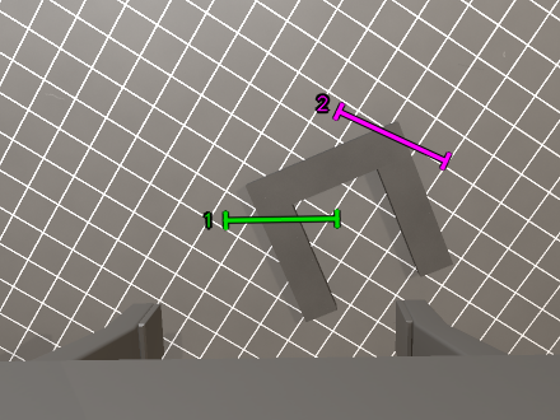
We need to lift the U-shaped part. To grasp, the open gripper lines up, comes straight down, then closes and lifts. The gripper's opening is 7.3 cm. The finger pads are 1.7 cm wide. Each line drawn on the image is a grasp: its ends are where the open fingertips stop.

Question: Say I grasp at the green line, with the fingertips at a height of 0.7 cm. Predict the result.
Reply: It's held firmly, and lifts cleanly.
